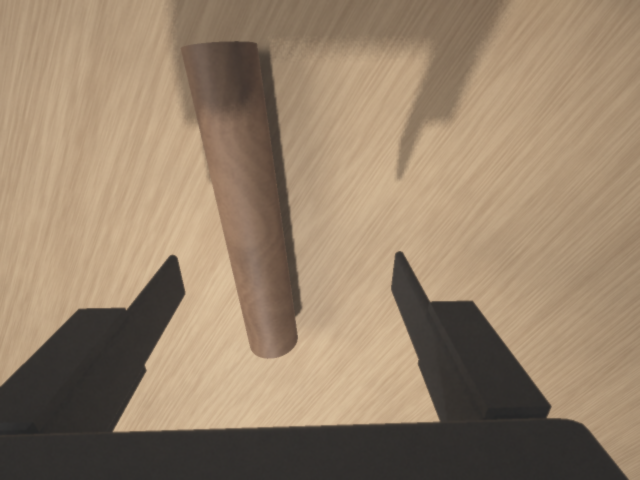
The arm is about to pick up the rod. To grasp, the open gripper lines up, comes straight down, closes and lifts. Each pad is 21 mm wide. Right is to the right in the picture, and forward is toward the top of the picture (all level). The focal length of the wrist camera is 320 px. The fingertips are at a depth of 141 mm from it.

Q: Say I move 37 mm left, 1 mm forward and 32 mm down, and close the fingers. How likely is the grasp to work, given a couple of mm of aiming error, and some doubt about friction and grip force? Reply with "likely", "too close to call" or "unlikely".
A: likely

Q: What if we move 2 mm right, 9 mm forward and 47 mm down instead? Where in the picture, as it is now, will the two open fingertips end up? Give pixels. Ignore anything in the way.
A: [213, 216] and [378, 214]

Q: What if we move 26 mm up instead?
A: [157, 314] and [408, 309]
